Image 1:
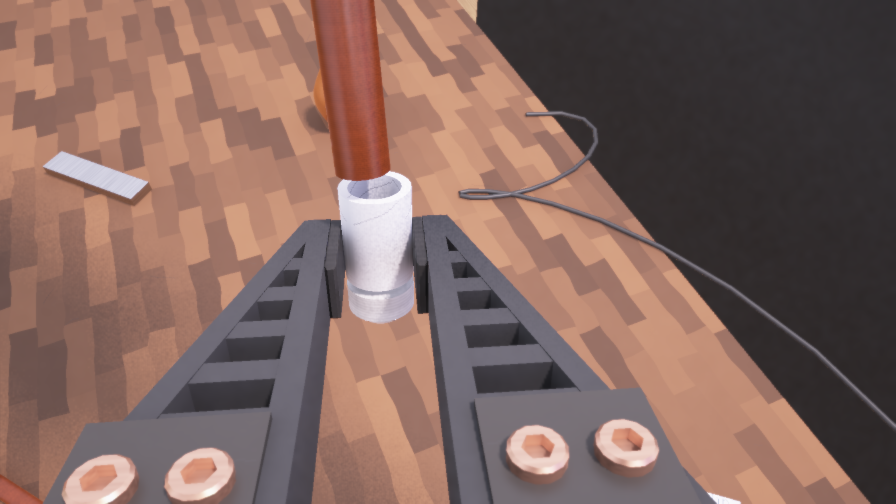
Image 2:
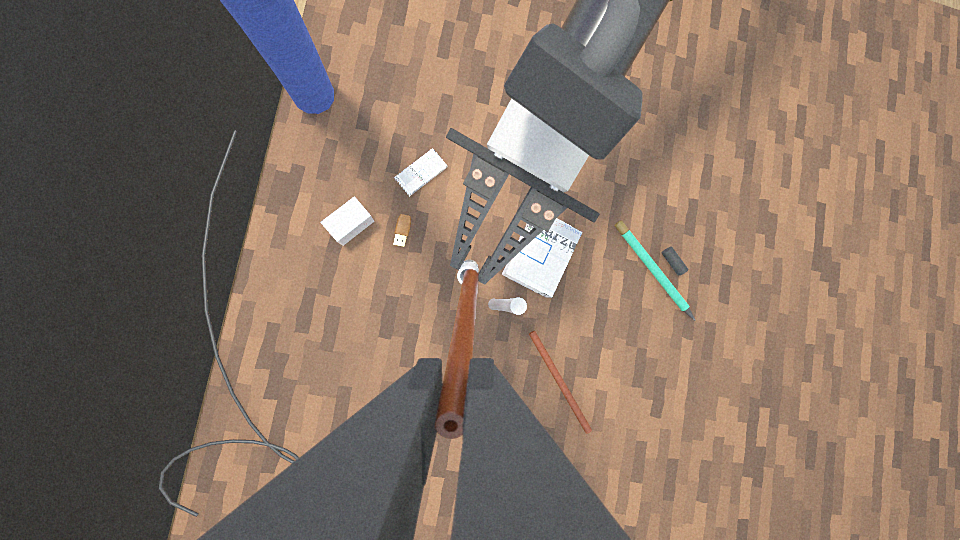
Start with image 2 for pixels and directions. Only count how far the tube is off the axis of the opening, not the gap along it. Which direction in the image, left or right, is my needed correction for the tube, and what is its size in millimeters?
Left, 2 mm
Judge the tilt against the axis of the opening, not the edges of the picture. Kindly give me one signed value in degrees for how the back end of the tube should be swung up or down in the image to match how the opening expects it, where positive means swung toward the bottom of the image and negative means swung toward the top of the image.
-6°
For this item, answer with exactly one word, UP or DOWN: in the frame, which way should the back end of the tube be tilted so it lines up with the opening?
UP
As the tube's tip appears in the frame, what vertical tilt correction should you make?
Tip tilted down
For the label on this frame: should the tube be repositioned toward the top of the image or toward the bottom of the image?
Bottom
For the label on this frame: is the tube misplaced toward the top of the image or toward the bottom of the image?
Top
